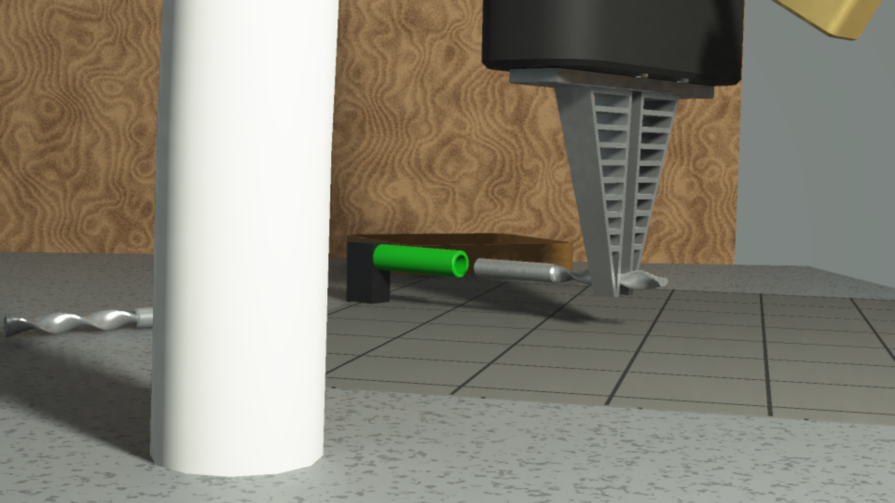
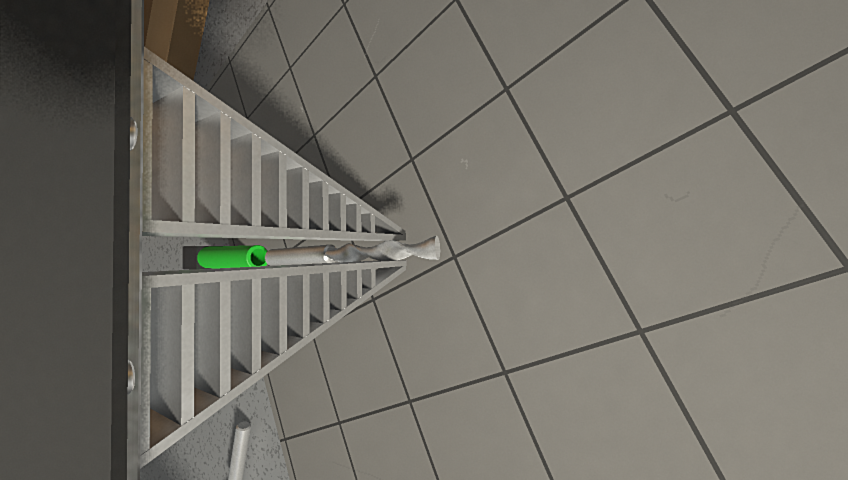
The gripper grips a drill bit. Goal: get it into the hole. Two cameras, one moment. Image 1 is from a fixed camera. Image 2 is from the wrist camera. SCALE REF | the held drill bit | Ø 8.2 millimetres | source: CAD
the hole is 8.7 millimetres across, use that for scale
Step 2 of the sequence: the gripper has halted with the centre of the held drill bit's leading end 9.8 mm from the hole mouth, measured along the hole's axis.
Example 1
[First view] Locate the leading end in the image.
(477,267)
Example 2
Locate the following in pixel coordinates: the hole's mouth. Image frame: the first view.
(460,264)
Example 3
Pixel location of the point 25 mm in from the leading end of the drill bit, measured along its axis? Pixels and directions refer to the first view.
(524,271)
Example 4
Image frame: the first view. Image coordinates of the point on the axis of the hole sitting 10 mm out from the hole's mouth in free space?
(478,265)
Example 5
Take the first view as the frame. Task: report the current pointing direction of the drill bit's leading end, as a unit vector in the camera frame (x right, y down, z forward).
[-0.81, -0.06, 0.59]
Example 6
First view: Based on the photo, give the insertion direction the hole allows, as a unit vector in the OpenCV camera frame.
[-0.79, -0.07, 0.61]
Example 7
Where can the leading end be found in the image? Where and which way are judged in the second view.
(271,257)
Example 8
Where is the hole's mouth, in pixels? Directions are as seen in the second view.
(258,257)
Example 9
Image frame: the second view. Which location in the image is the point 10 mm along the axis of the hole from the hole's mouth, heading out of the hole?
(270,257)
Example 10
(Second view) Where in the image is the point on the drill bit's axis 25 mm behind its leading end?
(305,255)
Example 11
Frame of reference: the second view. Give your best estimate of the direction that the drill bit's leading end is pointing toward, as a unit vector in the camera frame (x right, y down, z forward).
[-0.84, 0.06, 0.53]
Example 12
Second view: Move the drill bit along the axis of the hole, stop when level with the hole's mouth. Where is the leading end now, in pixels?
(259,257)
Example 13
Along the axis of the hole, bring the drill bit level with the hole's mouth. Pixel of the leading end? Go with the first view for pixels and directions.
(460,265)
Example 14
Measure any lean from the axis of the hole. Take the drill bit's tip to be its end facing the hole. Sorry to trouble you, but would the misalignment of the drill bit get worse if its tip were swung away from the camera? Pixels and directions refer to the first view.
No
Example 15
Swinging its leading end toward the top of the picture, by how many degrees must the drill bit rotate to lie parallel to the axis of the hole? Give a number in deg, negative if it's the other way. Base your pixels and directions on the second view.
2.1
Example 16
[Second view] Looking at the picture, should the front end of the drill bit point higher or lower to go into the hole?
higher
